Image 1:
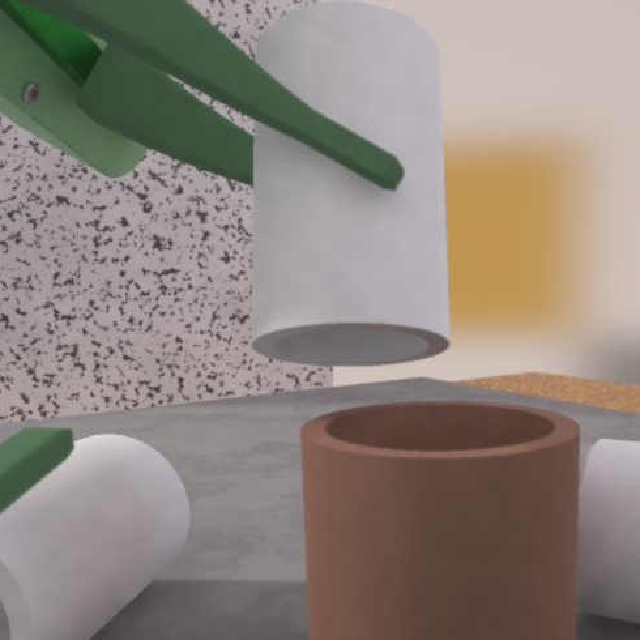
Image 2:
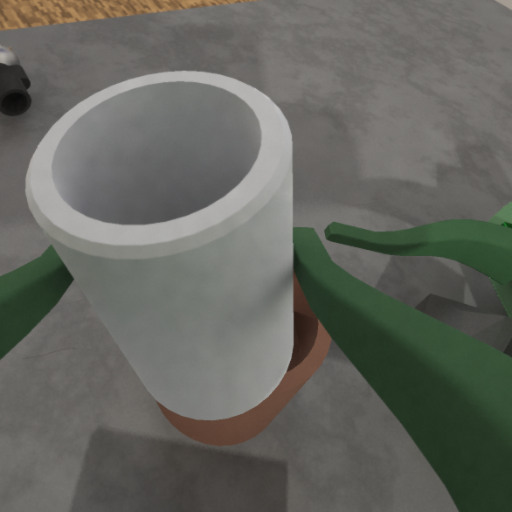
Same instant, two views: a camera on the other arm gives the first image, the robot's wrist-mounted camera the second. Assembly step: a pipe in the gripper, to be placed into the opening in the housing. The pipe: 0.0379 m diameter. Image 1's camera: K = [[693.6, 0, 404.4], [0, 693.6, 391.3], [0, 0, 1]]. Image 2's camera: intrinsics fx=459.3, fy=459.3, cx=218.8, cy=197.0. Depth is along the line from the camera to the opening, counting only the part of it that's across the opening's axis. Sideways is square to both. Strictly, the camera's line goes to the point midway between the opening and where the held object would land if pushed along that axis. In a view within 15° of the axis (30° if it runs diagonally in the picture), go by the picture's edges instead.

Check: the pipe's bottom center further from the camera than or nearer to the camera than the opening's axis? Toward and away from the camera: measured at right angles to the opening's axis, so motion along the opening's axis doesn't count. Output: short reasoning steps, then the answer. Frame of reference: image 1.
Image 1: bottom at (351, 347), opening at (439, 424)
Image 2: bottom at (212, 335), opening at (249, 306)
Let g be the gap along the axis, d the offset away from image 1's camera, and s the offset to the right in image 1
s ≈ -15.9 mm
In image 1 it looks 14.9 mm out along the axis: 0.98 g + 0.2 d + 0.01 s = 14.9
In image 2 it looks -4.9 mm across the axis (right is positive): -0.9 d - 0.43 s = -4.9
Solving: g = 12.7 mm, d = 13.0 mm
Final answer: Further

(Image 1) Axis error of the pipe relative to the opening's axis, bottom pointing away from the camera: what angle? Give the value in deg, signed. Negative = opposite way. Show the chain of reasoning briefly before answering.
If it were straight, the pipe would be seen about 85° from end-on
It's seen about 103° from end-on
Its upper end leans 103 - 85 = 18° further from the camera, so its bottom points nearer to the camera
Final answer: -18

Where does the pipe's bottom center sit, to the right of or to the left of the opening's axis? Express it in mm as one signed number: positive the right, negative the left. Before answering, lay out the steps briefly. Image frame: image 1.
Bottom at (351, 347), opening at (439, 424)
Gap along the axis ≈ 12.7 mm
Pushed straight in, it lands at (353, 412)
Its miss has a component of 84.8 px to the left
Scale that way ≈ 5.35 px/mm
Offset = 84.8 / 5.35 = 15.9 mm
Final answer: -15.9

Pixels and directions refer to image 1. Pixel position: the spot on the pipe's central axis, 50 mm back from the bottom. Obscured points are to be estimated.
(349, 108)

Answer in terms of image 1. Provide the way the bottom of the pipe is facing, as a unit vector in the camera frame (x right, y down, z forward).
[0.02, 0.99, -0.16]

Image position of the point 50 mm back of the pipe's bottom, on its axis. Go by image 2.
(171, 193)

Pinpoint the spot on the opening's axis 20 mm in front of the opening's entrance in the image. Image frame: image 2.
(268, 267)

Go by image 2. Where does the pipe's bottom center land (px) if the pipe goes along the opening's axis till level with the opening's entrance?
(204, 357)
